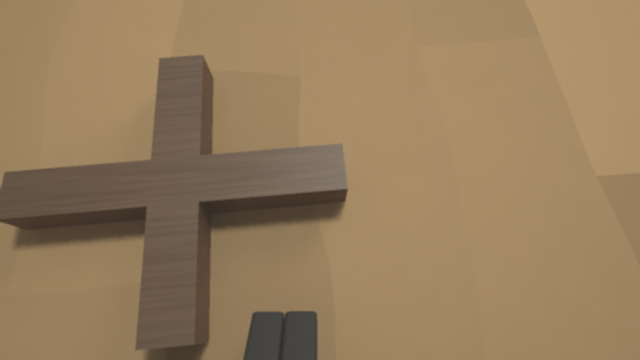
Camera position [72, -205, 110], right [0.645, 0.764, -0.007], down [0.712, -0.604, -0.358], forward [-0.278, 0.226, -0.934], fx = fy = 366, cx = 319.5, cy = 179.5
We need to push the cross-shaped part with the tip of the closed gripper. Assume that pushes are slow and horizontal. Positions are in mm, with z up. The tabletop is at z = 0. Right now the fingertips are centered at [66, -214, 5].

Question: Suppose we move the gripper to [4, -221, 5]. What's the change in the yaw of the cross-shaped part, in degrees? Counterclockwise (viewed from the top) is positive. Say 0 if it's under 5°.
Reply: -29

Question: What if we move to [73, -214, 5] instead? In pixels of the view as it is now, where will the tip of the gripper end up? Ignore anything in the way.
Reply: [301, 345]

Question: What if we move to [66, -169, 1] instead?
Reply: [400, 224]
